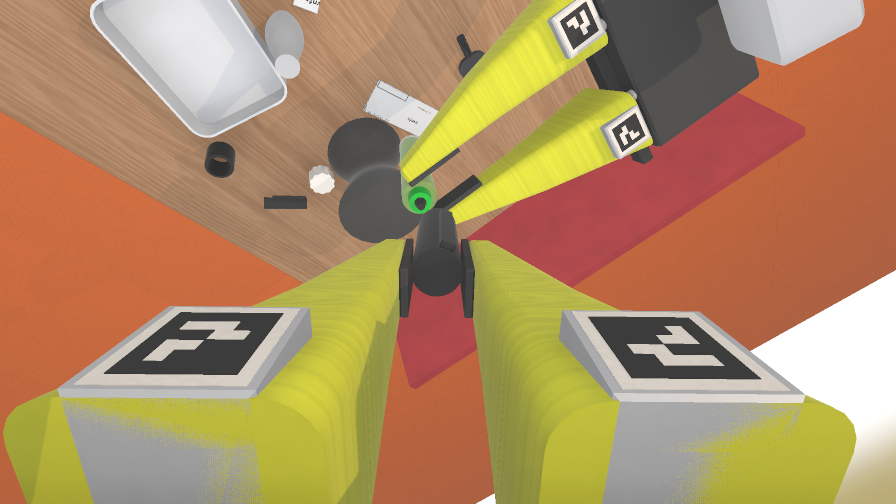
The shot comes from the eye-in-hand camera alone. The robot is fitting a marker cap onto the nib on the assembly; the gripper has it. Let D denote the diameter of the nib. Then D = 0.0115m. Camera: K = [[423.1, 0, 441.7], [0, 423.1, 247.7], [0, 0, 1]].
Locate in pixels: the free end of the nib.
(421, 206)

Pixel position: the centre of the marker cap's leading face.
(437, 225)

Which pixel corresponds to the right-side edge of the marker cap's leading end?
(455, 222)

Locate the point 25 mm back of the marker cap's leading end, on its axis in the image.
(437, 244)

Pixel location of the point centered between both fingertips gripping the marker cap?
(437, 259)

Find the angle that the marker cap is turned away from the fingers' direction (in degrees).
0

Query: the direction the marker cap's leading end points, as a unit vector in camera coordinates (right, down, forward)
[-0.01, -0.31, 0.95]

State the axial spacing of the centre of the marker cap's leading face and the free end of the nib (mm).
21.9

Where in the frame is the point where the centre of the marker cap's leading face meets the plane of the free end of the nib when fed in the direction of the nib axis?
(433, 206)

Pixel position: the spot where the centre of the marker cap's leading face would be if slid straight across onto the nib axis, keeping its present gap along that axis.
(424, 225)

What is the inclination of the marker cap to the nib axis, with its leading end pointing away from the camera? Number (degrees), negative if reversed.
+9

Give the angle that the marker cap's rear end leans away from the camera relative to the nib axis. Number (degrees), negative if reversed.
-9

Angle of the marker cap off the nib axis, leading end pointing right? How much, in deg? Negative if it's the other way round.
+4

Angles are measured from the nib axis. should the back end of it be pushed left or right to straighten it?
right
